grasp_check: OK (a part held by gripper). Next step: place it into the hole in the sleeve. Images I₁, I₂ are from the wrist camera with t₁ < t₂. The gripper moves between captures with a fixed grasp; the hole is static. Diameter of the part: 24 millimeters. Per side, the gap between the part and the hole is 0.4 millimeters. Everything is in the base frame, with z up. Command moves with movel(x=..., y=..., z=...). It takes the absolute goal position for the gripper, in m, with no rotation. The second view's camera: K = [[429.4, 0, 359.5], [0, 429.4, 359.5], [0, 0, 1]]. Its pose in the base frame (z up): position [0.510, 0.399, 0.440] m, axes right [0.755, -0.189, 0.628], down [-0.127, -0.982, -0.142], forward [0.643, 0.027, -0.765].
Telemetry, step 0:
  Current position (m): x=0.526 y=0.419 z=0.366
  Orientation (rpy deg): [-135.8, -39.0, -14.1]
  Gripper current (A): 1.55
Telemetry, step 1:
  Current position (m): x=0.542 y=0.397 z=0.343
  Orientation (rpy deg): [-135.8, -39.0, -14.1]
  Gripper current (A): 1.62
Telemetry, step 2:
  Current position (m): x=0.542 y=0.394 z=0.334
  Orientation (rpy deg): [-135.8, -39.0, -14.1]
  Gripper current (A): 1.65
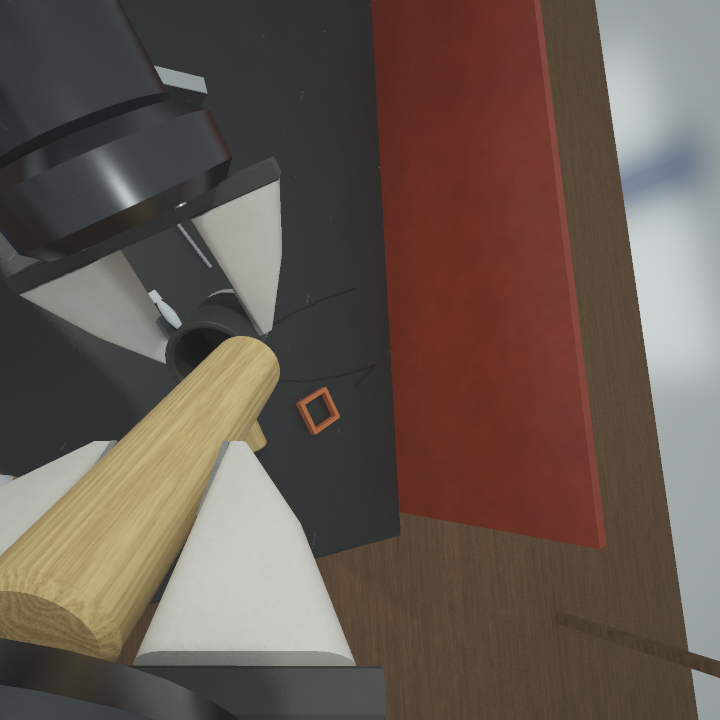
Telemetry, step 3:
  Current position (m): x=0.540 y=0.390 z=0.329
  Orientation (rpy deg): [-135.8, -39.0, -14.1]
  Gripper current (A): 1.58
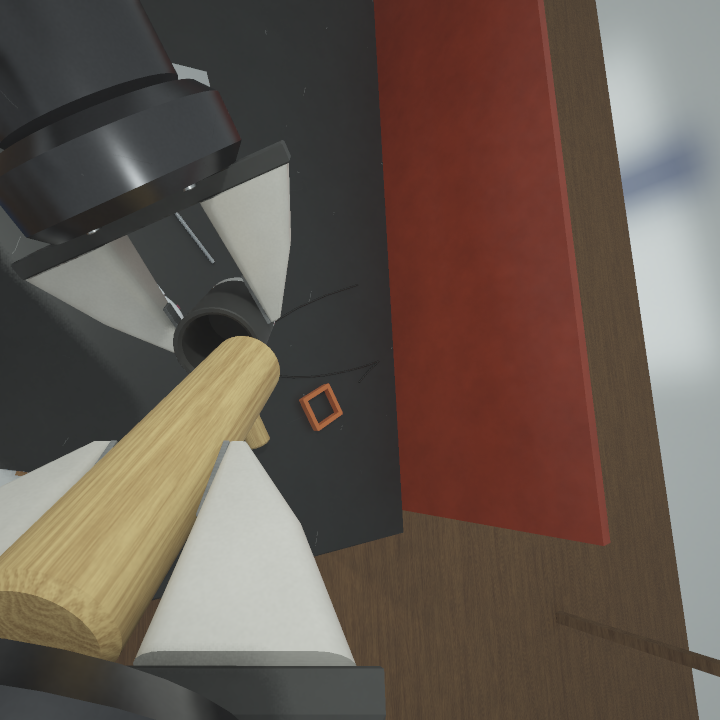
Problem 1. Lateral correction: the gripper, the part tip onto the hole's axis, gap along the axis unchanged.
movel(x=0.531, y=0.397, z=0.325)

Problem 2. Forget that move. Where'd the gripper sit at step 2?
x=0.542 y=0.394 z=0.334

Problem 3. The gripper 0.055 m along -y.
movel(x=0.540, y=0.335, z=0.329)
